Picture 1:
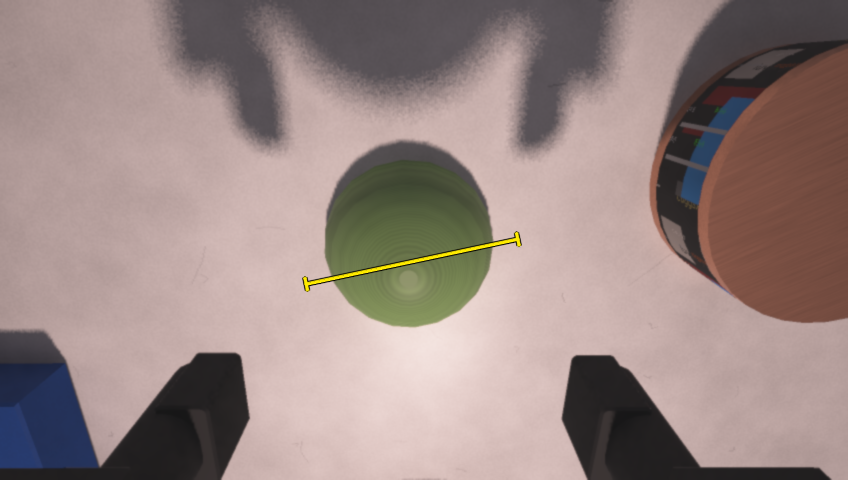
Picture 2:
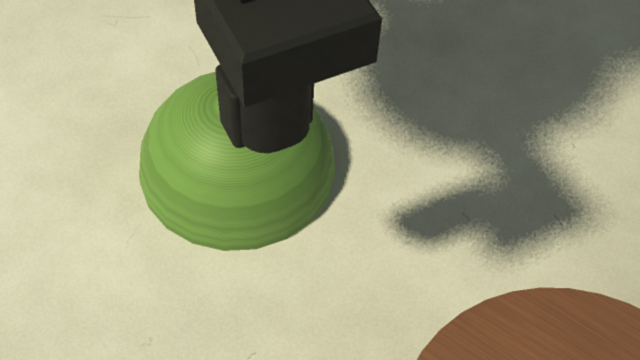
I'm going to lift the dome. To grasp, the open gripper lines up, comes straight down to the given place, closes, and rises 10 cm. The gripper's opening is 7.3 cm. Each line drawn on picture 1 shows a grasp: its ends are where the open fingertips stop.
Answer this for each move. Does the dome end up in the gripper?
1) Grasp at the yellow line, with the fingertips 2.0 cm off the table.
No.
